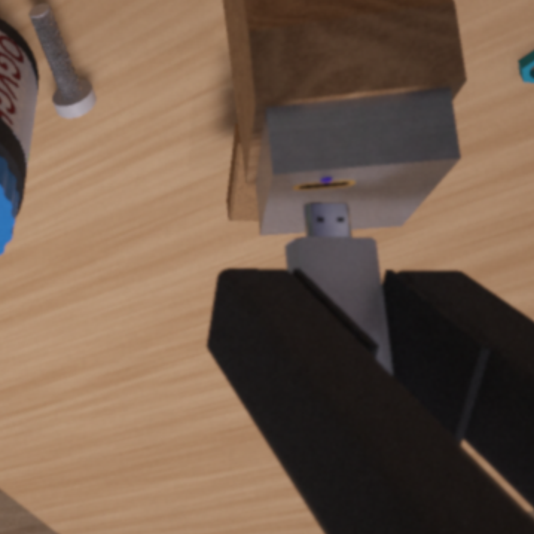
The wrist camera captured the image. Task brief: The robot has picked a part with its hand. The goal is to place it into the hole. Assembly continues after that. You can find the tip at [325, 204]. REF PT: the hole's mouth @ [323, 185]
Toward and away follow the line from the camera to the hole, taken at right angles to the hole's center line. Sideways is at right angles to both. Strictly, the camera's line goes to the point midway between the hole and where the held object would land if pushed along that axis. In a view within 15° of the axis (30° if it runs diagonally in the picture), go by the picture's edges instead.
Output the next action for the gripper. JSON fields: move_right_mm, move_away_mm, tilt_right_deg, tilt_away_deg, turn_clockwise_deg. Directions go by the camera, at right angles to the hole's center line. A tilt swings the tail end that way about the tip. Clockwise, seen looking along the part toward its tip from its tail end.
{"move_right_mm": 0.0, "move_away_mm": 0.0, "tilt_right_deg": 0, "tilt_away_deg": 1, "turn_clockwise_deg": -19}
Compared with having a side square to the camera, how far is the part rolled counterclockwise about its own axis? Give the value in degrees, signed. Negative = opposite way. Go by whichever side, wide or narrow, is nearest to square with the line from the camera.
-27
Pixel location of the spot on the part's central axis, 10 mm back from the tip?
[331, 256]
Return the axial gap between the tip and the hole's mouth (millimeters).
3.7
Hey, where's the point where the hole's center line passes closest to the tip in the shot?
[325, 204]
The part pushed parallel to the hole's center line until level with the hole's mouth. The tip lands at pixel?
[323, 185]
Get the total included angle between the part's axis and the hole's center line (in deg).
1
